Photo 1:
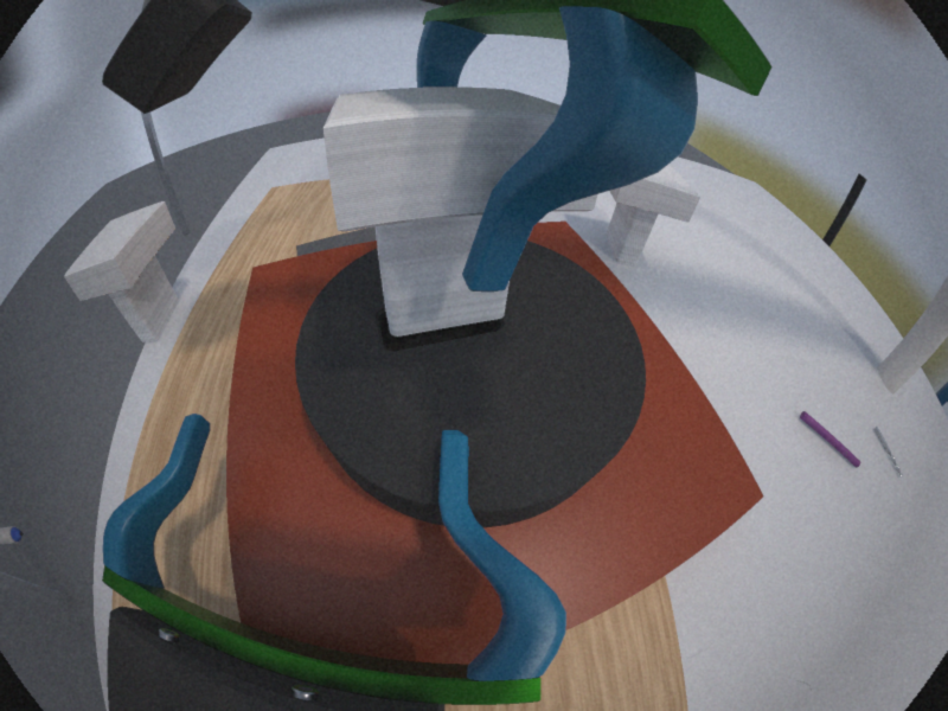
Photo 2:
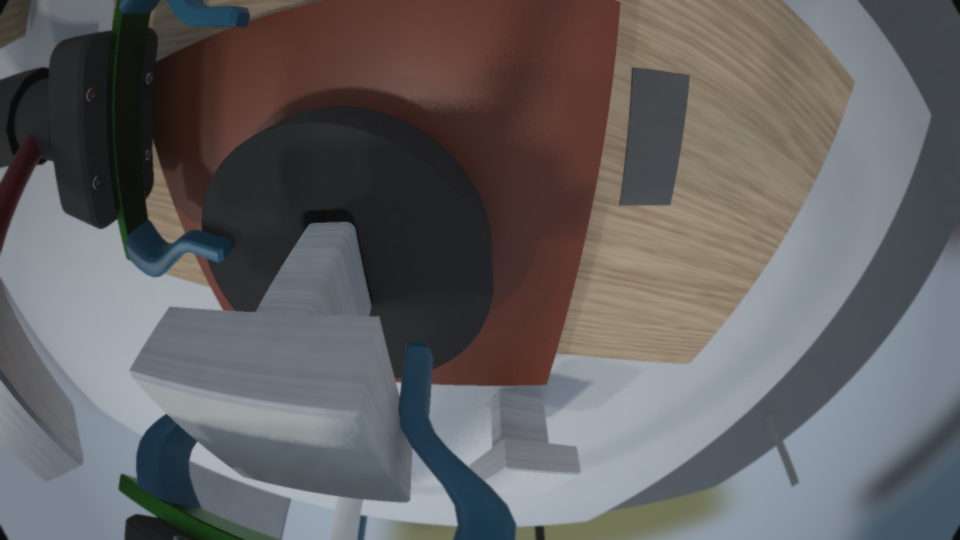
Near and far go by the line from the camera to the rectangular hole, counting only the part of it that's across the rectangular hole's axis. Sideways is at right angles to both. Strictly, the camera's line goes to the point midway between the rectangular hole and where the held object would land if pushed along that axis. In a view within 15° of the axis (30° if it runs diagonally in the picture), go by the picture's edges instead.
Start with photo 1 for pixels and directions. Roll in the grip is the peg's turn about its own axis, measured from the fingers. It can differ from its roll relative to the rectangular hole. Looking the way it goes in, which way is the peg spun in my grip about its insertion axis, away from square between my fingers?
Clockwise

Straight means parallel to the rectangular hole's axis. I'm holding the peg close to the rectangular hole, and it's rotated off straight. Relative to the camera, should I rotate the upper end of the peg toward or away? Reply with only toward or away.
toward

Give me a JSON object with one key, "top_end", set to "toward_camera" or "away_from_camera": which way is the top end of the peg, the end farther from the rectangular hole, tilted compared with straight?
{"top_end": "away_from_camera"}

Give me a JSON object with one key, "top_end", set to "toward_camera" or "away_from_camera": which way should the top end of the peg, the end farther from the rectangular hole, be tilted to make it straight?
{"top_end": "toward_camera"}

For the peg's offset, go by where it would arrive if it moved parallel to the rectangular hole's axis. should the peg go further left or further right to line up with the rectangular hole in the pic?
further left

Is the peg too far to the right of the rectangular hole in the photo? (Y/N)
Y

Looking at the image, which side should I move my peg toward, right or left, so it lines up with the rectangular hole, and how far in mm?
Left, 2 mm

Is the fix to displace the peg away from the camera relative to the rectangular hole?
No

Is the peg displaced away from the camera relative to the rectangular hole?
Yes

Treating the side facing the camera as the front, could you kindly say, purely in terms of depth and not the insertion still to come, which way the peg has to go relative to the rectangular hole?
Toward the front
